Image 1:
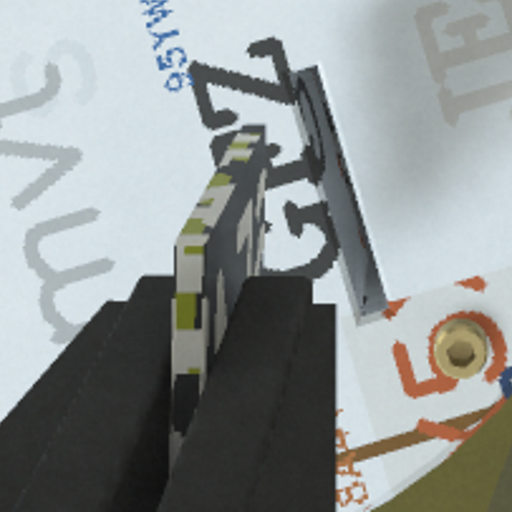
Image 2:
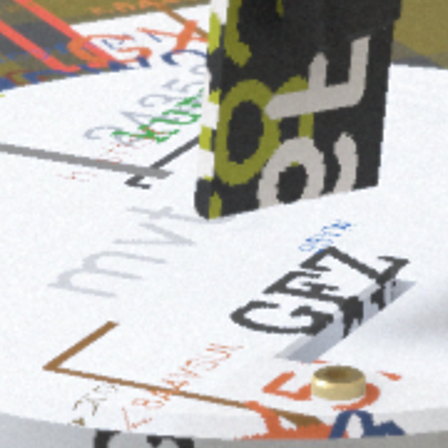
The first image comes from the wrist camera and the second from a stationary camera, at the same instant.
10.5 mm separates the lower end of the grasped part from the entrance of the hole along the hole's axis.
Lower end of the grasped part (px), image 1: x=252, y=263
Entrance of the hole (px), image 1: x=338, y=193
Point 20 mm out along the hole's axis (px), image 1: x=319, y=296
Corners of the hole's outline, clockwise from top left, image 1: x=288, y=75, x=316, y=66, x=389, y=311, x=360, y=319
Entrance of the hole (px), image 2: x=351, y=315
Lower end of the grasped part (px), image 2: x=287, y=201
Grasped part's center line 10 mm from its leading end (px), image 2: x=296, y=100
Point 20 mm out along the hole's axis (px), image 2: x=352, y=118
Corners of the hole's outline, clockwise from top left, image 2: x=280, y=356, x=392, y=272, x=419, y=277, x=307, y=361
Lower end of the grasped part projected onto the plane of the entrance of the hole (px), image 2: x=287, y=303
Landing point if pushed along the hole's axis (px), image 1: x=268, y=211

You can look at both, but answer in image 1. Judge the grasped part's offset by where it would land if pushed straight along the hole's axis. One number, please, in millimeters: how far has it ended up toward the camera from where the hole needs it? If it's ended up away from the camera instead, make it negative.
-3.4 mm

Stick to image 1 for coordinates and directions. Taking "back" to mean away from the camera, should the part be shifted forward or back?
forward

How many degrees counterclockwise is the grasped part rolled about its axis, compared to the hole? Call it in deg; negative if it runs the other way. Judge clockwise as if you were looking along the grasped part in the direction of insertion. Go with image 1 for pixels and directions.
-17

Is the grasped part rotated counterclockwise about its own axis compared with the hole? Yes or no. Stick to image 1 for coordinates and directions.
No

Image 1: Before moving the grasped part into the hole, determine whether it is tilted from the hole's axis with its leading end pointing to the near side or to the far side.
Far side

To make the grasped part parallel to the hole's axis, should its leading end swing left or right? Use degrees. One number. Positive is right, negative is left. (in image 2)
5

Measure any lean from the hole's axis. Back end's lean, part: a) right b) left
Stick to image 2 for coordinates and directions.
a
